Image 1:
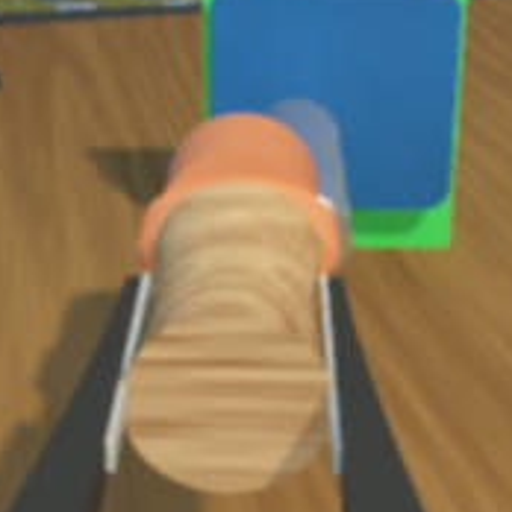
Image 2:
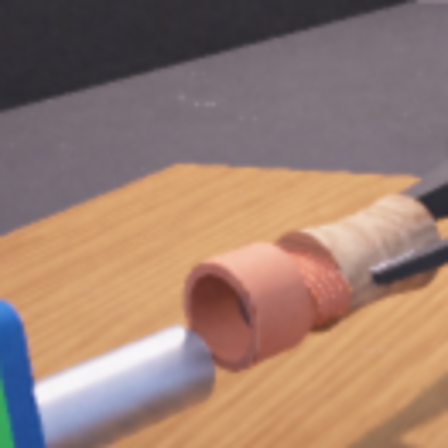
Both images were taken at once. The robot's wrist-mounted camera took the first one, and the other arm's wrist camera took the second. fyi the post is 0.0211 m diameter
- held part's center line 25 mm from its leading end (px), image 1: [238, 242]
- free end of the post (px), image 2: [193, 361]
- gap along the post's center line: 0.7 mm
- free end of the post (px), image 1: [300, 246]
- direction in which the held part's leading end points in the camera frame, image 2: [-0.73, 0.33, -0.60]
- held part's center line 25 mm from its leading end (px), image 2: [290, 288]
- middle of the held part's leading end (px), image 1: [242, 181]
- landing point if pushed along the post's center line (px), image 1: [242, 179]
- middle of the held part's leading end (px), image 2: [219, 317]
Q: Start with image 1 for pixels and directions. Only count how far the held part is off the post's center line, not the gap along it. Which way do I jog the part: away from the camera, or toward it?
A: away
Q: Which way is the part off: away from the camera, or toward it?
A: toward
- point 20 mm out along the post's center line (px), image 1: [302, 299]
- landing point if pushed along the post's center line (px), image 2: [217, 318]
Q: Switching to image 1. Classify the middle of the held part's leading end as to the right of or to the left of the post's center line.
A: left
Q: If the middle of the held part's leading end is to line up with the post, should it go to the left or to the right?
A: right
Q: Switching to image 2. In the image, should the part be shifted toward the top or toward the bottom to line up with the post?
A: Toward the bottom
